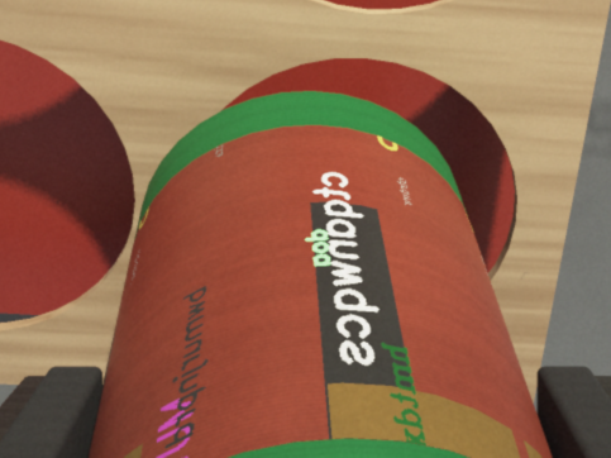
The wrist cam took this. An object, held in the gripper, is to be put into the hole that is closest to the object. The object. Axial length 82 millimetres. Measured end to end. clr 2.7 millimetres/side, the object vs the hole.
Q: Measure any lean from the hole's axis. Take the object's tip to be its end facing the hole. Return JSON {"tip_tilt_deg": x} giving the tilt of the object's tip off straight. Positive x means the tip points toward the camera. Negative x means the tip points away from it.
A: {"tip_tilt_deg": 5}
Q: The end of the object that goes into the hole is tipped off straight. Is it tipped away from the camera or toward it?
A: toward
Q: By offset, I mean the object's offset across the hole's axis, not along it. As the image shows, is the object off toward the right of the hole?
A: No
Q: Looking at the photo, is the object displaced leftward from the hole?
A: Yes
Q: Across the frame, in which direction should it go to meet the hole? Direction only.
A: right
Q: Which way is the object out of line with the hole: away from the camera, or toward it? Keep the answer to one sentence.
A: It is out of line toward the camera.
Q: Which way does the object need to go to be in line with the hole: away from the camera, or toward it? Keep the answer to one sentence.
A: It needs to go away from the camera.
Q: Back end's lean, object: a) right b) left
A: a
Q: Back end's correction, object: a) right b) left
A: b
